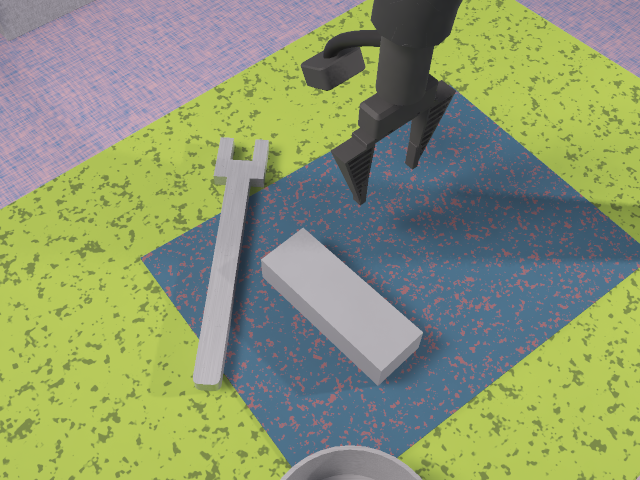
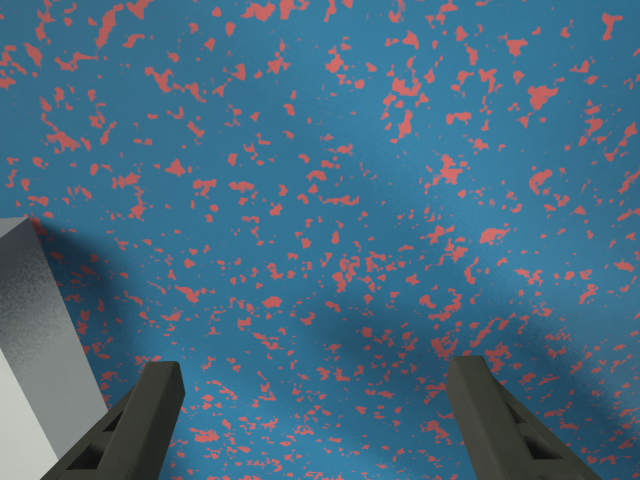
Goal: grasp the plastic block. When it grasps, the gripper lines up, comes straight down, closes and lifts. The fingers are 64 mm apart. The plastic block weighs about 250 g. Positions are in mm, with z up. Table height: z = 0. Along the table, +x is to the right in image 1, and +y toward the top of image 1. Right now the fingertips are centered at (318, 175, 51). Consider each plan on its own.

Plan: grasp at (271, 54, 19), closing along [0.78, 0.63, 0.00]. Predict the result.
It's held firmly, and lifts cleanly.

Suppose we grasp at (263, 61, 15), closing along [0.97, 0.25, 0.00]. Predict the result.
A finger hits the plastic block on the way in.

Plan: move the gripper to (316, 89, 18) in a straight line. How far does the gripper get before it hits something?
About 73 mm
